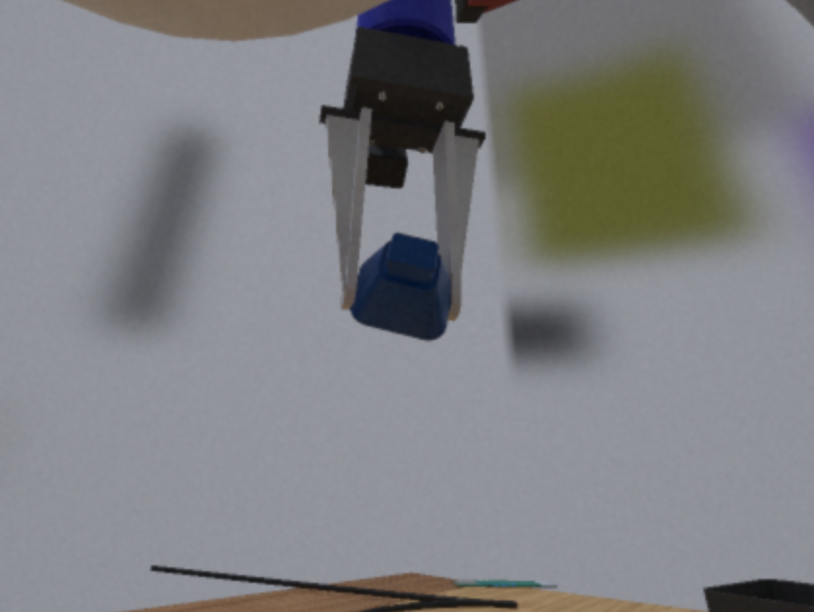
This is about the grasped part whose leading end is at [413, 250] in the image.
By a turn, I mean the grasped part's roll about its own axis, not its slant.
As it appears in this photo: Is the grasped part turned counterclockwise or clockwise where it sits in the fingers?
Clockwise
